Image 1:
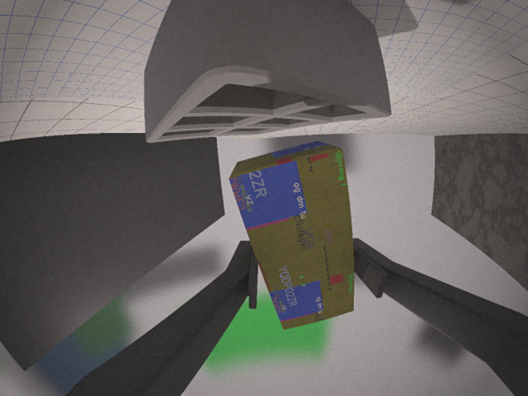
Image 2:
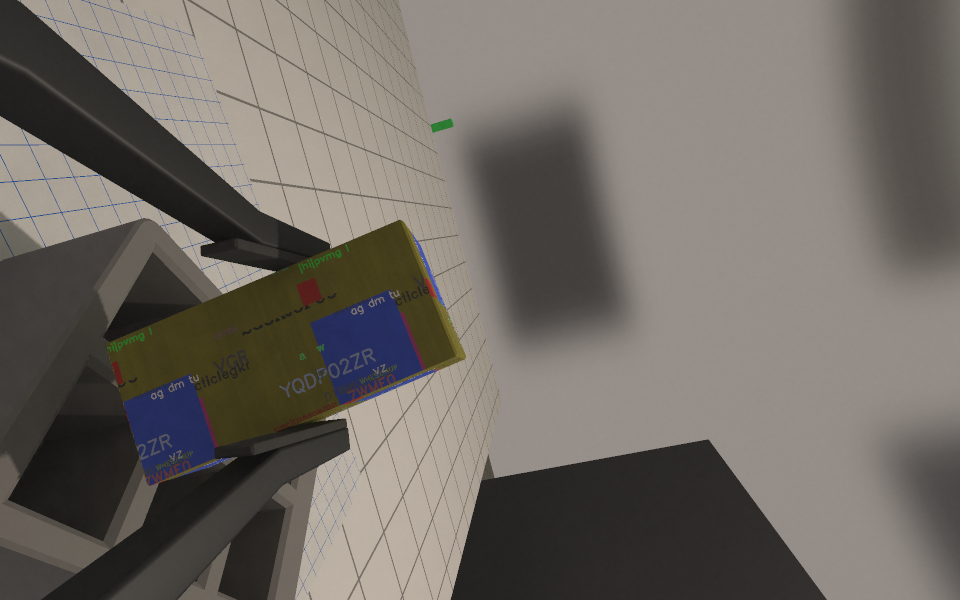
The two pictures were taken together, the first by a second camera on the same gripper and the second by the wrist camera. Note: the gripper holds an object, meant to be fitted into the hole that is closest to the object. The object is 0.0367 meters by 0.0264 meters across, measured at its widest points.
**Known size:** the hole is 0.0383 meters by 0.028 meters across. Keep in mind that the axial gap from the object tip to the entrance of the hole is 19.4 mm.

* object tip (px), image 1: (281, 154)
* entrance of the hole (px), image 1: (258, 103)
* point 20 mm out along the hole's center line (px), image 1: (262, 157)
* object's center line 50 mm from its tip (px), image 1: (306, 262)
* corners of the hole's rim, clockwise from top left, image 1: (194, 111), (230, 86), (321, 101), (273, 113)
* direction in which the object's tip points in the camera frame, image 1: [-0.26, -0.90, -0.34]
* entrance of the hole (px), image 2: (100, 449)
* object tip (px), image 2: (160, 410)
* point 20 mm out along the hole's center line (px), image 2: (164, 435)
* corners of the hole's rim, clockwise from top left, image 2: (92, 363), (162, 414), (109, 540), (14, 498)
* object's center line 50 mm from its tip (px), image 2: (332, 337)
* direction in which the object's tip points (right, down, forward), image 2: [-0.92, 0.39, 0.00]
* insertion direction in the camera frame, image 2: [-0.96, 0.23, 0.16]
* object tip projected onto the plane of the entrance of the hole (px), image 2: (99, 424)
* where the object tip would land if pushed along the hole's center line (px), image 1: (276, 102)
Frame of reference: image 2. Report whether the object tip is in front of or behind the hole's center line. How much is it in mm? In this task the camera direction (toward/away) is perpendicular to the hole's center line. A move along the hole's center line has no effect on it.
behind, 0.6 mm
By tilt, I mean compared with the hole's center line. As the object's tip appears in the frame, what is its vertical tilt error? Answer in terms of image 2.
Tip tilted down
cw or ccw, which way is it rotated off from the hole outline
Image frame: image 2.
ccw
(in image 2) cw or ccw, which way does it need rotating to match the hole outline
cw
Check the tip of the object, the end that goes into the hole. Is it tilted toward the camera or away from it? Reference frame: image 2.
Toward the camera
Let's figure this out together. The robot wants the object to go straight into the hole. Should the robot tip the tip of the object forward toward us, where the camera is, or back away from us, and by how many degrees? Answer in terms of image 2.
Back away from us, 8.2 degrees.
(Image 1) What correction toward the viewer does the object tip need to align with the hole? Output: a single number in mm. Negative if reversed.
0.7
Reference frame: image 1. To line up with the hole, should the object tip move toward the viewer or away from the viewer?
toward
